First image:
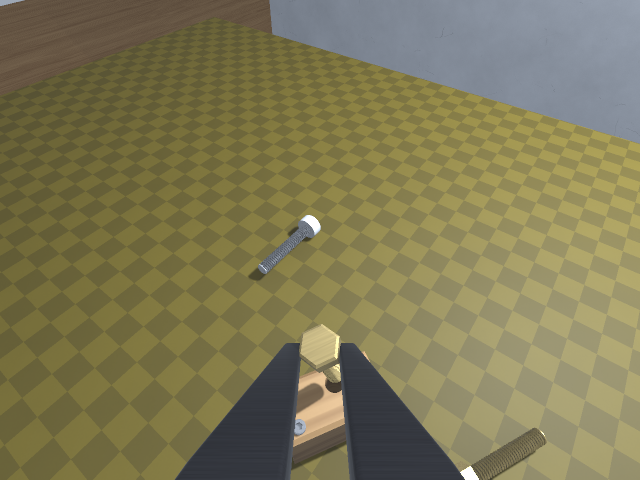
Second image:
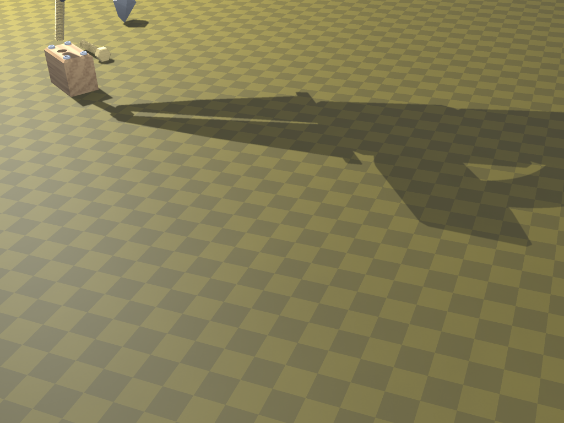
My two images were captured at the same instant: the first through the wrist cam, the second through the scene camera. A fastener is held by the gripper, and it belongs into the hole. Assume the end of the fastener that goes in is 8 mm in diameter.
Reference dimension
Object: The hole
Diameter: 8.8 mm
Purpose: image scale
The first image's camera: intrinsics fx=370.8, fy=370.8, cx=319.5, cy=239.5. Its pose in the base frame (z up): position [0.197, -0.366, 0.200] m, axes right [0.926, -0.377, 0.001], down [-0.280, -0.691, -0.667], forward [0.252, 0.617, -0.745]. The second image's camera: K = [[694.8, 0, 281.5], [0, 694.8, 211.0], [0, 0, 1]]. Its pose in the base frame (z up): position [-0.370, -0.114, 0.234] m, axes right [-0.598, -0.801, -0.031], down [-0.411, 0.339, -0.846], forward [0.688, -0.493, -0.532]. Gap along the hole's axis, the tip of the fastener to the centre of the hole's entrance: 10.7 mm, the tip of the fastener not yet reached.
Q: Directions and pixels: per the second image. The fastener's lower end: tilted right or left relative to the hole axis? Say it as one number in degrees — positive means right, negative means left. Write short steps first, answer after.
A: Lower end at [59, 39]
30 mm back along its center line: [59, 6]
If it were straight, that would be at [52, 4]
The difference has a component of 7.0 px right
At about 1.22 px/mm, that's 7.0 / 1.22 = 5.7 mm
Its top leans asin(5.7 / 30) = 11° that way, so its lower end points left
Answer: -11
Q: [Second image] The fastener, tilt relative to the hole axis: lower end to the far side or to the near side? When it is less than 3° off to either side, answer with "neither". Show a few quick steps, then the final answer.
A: If it were straight, the fastener would be seen about 73° from end-on
It's seen about 64° from end-on
Its top leans 73 - 64 = 9° to the near side, so its lower end points to the far side
Answer: far side
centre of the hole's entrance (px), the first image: [334, 383]
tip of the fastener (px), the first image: [335, 373]
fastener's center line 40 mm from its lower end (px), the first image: [322, 351]
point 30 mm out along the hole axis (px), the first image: [336, 353]
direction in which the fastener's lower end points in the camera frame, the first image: [0.15, 0.49, 0.86]
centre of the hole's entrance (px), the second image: [62, 50]
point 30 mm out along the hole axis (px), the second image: [55, 17]
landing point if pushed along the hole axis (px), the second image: [61, 50]
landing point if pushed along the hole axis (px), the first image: [334, 382]
